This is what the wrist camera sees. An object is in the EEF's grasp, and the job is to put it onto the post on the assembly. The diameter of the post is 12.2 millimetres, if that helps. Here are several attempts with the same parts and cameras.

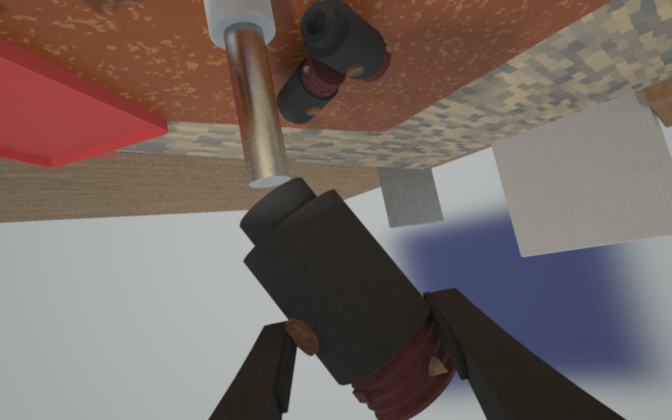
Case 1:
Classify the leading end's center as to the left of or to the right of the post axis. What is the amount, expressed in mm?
left, 0.7 mm
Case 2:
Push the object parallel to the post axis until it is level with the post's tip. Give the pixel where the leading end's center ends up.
x=267, y=179
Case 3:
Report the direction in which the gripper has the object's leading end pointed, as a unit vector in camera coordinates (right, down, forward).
[-0.63, -0.77, 0.09]

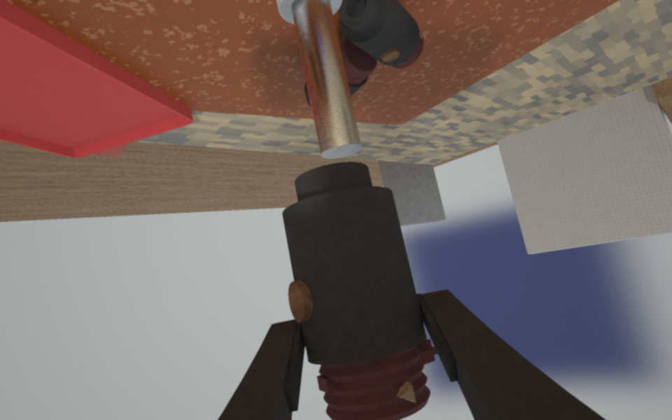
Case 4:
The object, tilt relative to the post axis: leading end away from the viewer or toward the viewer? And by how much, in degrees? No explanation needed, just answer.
away, 3°
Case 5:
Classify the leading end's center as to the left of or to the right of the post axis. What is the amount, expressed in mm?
left, 4.3 mm
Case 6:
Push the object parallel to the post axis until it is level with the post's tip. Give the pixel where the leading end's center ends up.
x=327, y=154
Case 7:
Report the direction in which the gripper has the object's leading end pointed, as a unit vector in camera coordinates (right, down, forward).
[-0.20, -0.96, 0.20]

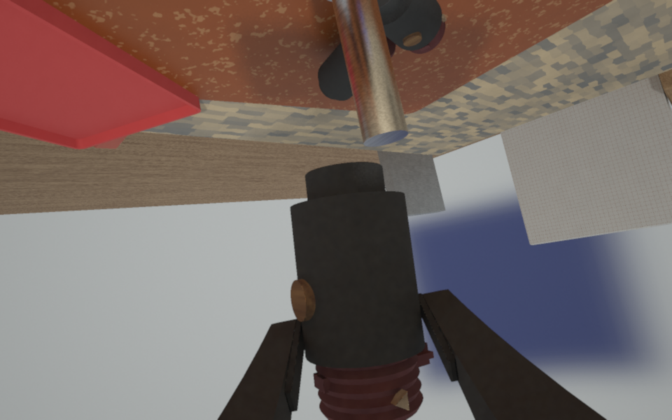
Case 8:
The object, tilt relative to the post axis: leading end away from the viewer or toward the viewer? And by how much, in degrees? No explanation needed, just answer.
0°
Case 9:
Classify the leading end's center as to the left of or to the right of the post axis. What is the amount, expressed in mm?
left, 13.2 mm
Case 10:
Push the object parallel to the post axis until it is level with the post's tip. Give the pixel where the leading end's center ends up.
x=339, y=153
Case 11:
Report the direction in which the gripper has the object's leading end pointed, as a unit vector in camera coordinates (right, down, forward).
[-0.11, -0.99, 0.10]

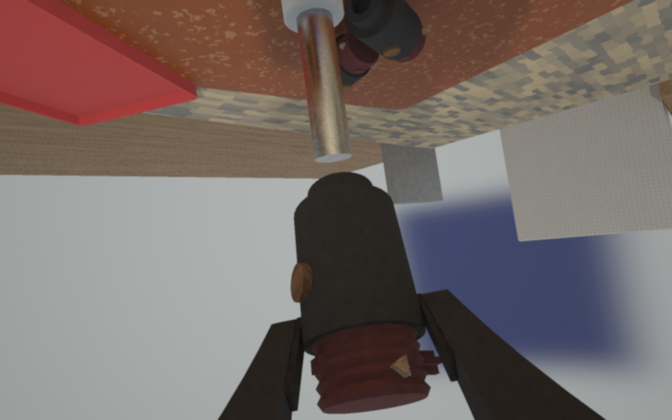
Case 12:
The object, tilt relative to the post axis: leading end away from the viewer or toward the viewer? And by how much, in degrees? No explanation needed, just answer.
away, 30°
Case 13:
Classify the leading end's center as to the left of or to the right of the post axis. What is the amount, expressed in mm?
right, 0.6 mm
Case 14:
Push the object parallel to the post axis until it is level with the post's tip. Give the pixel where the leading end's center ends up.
x=335, y=159
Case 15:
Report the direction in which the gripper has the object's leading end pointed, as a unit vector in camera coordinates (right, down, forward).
[-0.12, -0.82, 0.56]

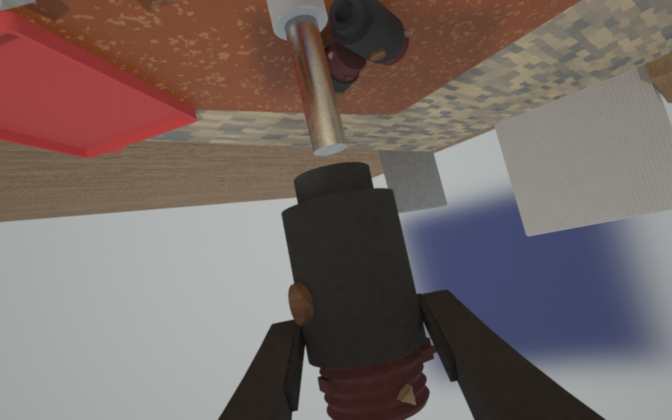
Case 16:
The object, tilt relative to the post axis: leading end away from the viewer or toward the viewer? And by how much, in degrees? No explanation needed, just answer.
away, 2°
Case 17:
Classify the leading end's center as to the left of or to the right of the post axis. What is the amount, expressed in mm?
left, 1.6 mm
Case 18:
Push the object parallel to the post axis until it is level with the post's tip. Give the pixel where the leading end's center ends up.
x=320, y=130
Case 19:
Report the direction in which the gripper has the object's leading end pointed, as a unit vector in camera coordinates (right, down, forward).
[-0.20, -0.97, 0.14]

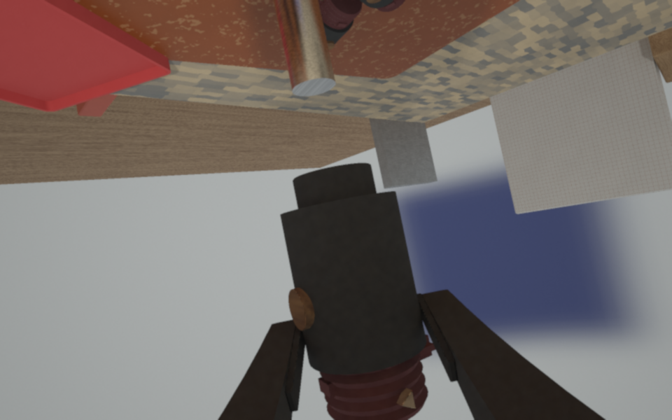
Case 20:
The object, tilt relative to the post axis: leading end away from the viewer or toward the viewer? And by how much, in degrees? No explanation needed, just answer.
0°
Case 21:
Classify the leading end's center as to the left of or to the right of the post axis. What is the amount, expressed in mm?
0.0 mm
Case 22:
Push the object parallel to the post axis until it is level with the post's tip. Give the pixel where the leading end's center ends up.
x=313, y=87
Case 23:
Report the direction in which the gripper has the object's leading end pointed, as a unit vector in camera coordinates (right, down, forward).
[-0.20, -0.98, 0.04]

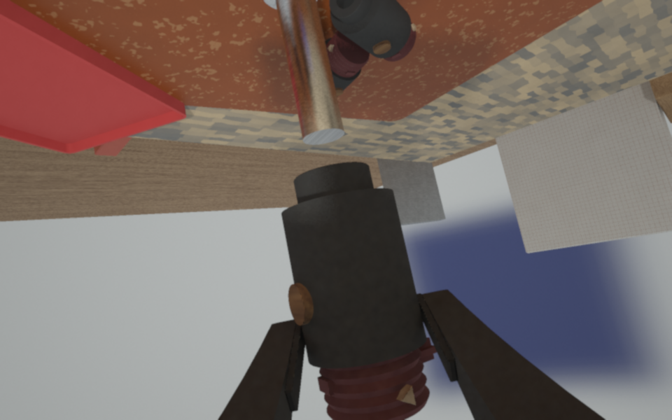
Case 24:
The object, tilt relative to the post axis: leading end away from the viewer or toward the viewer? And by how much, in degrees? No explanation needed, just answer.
0°
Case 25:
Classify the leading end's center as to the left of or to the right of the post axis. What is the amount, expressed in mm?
0.0 mm
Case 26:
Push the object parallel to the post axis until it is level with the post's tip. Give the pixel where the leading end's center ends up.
x=323, y=137
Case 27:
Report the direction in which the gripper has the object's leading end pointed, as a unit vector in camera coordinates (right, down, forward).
[-0.20, -0.97, 0.14]

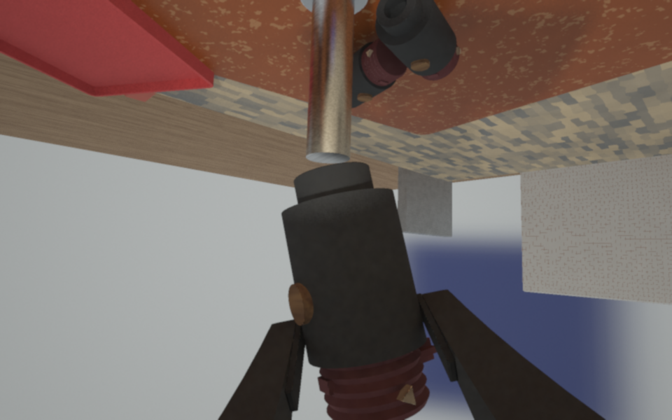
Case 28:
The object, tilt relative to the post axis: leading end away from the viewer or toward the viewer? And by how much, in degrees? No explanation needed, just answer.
away, 2°
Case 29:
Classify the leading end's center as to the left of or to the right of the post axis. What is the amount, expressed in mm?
right, 1.1 mm
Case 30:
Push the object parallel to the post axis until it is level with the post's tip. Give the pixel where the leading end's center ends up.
x=331, y=161
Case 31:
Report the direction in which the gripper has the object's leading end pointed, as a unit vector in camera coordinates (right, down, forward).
[-0.20, -0.97, 0.14]
